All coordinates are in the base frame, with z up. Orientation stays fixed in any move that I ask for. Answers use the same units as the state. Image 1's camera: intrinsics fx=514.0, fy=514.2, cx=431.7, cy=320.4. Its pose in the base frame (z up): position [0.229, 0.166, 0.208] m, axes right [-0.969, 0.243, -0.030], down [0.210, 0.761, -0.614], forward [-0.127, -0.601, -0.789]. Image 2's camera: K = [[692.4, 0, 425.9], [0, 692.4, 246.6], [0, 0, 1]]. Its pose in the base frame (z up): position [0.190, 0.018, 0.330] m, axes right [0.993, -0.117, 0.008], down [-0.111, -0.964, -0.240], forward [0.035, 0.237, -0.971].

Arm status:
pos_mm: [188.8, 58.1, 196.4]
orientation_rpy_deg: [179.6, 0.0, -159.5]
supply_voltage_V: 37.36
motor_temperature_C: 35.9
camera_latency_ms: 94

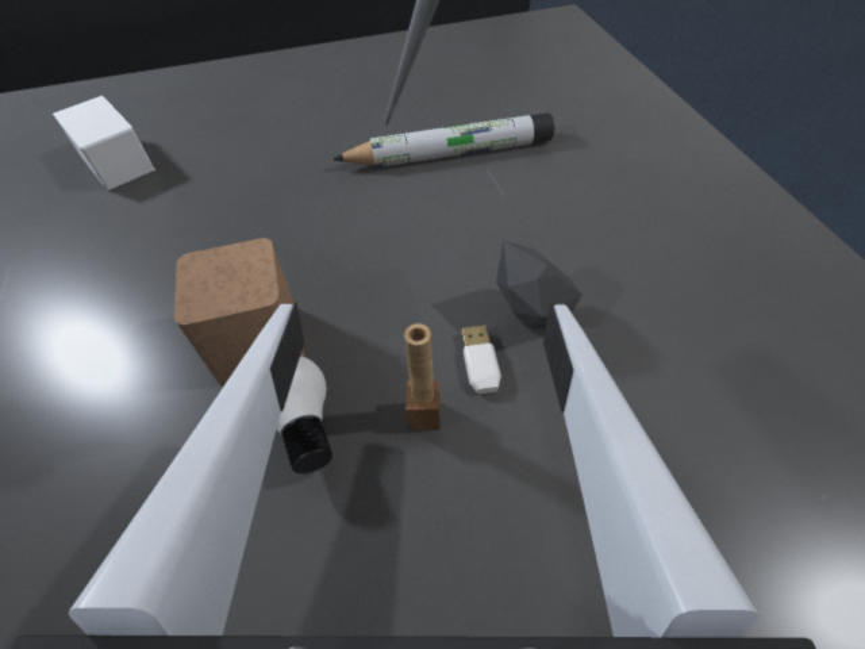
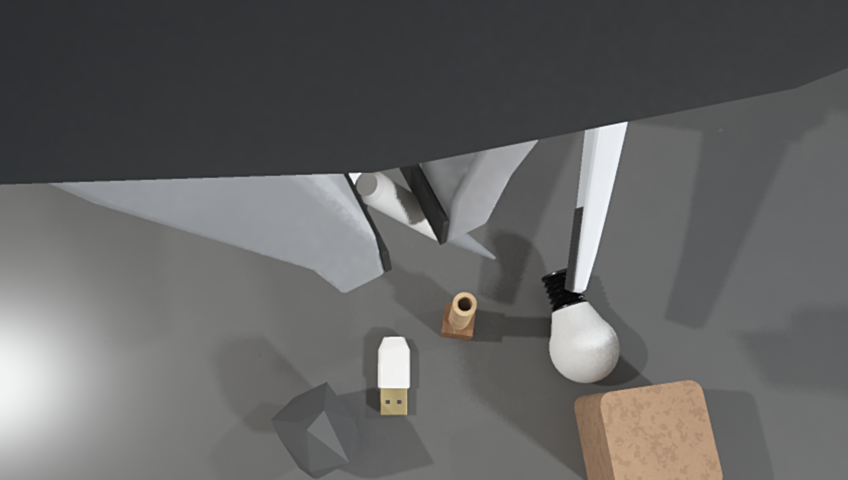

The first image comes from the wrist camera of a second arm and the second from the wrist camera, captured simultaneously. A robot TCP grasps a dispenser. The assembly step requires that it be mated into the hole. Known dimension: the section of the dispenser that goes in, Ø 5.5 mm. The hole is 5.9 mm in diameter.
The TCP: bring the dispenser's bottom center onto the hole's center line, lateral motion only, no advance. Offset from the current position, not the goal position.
[-2.9, 0.5, 0.0]
